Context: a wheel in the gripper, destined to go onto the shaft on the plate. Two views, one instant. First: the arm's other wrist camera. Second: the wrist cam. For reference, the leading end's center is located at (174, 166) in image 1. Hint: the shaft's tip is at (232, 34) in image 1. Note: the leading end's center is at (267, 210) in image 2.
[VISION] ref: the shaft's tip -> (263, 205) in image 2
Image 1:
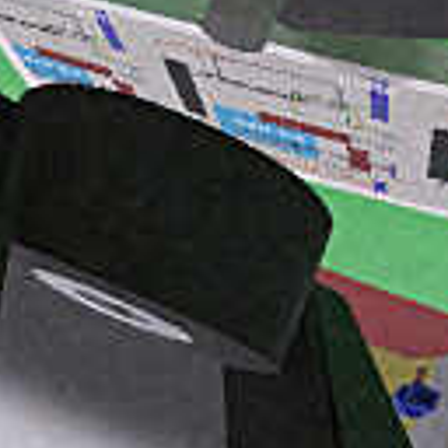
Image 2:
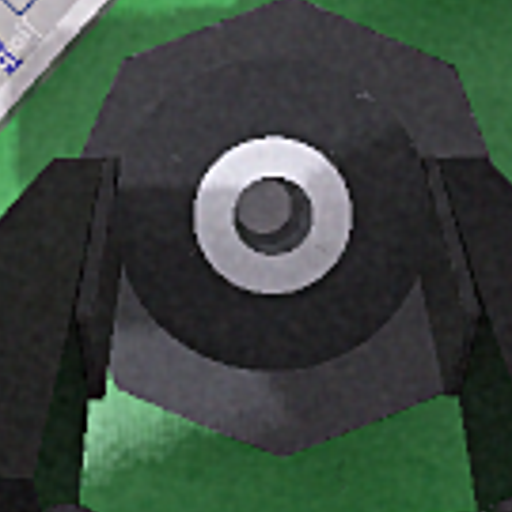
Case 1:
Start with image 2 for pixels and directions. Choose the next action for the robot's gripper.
It's lined up and straight, so push it straight on.

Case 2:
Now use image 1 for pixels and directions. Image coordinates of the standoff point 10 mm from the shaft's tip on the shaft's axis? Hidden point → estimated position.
(201, 105)

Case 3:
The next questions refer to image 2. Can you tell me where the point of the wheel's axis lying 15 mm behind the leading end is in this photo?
(272, 215)

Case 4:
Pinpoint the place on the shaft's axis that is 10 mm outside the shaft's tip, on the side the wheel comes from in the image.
(265, 208)

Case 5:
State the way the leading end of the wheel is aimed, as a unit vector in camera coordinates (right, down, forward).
[0.00, 0.08, 1.00]

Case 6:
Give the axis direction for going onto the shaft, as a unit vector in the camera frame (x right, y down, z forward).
[0.00, 0.08, 1.00]

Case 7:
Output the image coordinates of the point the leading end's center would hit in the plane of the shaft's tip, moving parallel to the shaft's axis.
(263, 205)

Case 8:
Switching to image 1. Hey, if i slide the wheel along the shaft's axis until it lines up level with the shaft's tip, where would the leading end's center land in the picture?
(232, 34)
